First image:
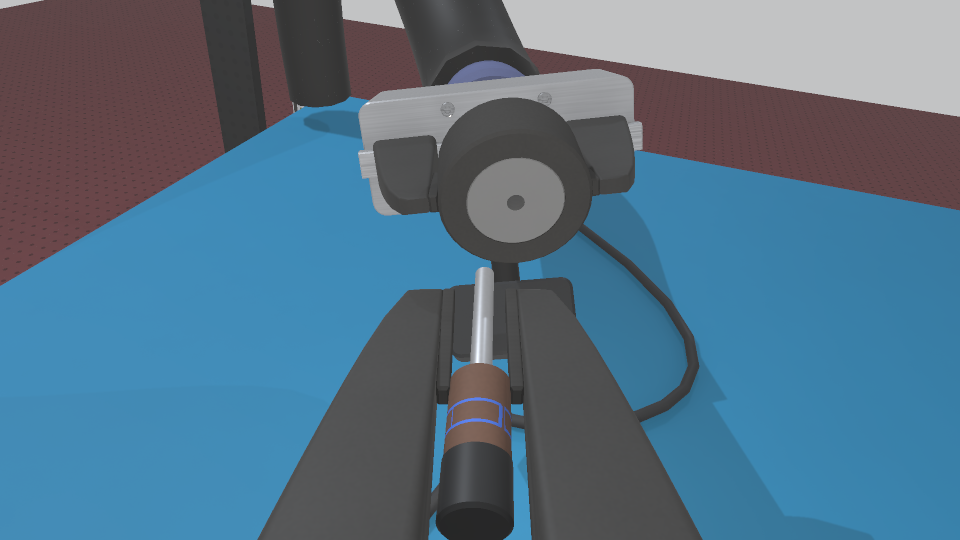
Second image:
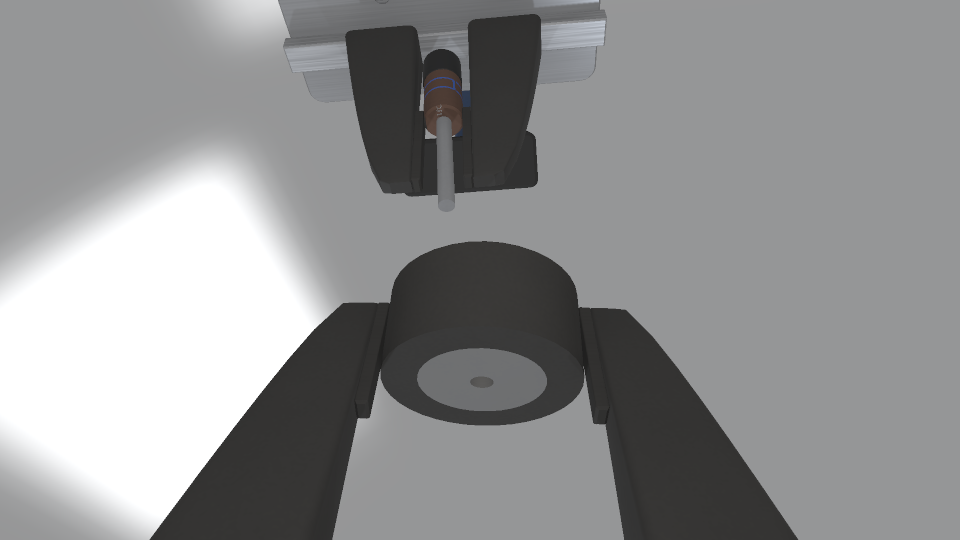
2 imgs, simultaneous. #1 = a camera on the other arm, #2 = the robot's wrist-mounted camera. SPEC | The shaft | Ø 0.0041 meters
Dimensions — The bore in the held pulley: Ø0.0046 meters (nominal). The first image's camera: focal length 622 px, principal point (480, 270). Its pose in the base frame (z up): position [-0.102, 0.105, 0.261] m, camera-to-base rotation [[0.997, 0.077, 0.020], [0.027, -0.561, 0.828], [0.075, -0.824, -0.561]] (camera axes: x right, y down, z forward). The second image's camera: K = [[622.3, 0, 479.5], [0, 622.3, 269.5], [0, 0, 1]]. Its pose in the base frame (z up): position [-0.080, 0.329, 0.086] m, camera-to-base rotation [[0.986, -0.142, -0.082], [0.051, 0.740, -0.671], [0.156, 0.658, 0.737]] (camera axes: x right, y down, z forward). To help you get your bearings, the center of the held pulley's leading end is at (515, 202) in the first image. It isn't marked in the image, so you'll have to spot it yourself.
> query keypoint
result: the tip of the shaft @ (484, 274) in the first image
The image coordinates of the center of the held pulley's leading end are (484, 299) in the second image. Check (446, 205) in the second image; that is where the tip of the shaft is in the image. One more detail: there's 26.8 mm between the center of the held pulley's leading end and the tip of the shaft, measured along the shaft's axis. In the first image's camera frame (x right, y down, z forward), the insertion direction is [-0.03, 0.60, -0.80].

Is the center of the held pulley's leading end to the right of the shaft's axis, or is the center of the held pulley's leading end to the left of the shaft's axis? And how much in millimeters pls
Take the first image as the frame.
7 mm right

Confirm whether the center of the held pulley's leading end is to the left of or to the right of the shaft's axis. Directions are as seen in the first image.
Right

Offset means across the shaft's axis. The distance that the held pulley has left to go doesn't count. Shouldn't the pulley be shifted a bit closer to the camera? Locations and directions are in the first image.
No

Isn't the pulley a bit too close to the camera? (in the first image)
Yes

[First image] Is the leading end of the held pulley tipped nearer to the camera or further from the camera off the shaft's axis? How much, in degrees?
1° further
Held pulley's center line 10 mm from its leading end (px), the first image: (511, 183)
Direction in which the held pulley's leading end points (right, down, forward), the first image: [0.06, 0.61, -0.79]
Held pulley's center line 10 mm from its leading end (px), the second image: (483, 339)
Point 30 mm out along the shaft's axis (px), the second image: (449, 307)
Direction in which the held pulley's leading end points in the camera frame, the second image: [0.03, -0.78, 0.62]
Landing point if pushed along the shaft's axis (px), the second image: (477, 210)
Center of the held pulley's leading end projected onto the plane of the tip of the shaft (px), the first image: (517, 265)
